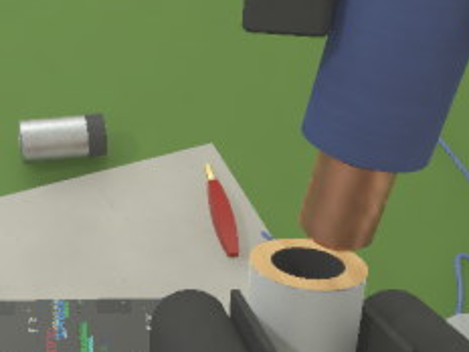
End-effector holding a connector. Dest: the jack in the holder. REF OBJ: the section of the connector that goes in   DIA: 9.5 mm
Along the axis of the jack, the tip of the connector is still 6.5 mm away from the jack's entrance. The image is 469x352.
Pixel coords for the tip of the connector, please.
(332, 237)
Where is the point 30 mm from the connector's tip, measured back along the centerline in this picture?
(406, 15)
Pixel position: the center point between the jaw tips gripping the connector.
(409, 35)
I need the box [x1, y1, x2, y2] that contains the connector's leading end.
[306, 223, 358, 252]
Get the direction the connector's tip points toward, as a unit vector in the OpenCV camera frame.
[-0.12, 0.87, 0.48]
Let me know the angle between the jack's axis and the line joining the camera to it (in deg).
64.5 deg
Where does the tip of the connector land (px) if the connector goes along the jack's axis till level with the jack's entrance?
(326, 281)
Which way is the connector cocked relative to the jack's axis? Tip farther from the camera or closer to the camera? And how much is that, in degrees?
Farther, 5.8 deg
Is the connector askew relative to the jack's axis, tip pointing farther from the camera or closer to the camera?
Farther
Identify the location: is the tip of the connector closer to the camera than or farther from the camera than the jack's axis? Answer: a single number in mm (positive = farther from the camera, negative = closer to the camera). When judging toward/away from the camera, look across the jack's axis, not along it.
-5
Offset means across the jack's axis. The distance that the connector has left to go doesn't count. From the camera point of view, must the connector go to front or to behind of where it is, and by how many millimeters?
To behind, 5 mm
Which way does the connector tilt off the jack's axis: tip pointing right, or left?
Left
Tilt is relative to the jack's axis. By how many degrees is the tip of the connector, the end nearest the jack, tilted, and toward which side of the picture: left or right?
9.4° to the left
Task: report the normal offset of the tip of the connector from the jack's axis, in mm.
6 mm
